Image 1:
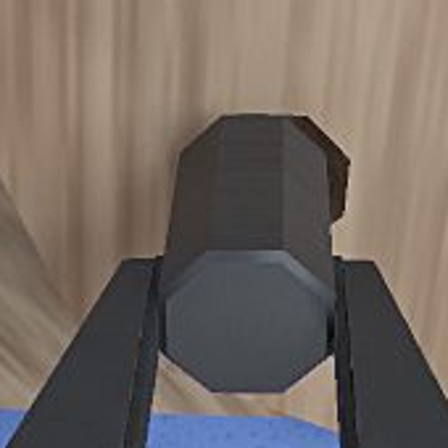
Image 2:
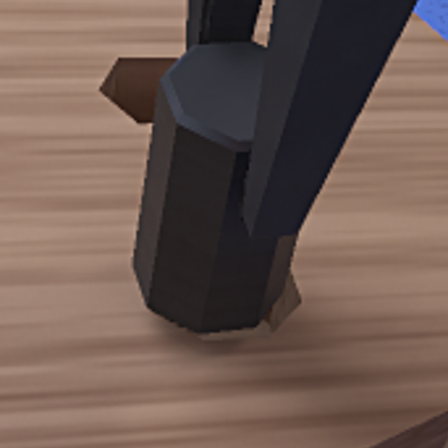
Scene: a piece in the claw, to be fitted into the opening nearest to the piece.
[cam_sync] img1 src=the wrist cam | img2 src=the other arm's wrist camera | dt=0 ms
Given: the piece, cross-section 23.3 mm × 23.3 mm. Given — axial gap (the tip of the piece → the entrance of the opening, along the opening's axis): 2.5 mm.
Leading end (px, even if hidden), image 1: (253, 175)
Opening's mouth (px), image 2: (218, 282)
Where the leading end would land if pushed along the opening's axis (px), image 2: (204, 294)

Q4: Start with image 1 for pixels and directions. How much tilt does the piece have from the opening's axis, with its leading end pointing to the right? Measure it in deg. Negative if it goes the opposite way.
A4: 2.1

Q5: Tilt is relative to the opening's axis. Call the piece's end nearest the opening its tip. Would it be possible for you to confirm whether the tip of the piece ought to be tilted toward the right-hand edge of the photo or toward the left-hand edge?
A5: It ought to be tilted toward the left-hand edge.

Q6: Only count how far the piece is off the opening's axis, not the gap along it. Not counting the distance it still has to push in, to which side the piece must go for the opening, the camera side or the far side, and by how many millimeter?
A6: To the far side, 3.3 mm.
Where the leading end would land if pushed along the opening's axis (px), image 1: (252, 167)
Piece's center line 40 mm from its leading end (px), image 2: (246, 90)
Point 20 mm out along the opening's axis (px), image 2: (238, 190)
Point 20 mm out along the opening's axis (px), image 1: (271, 254)
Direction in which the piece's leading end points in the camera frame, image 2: [-0.15, 0.61, 0.78]
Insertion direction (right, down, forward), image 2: [-0.16, 0.64, 0.75]

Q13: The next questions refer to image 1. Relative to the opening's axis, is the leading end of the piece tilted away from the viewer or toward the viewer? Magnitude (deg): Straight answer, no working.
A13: Away, 1.3°
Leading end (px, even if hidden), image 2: (206, 283)
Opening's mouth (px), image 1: (268, 184)
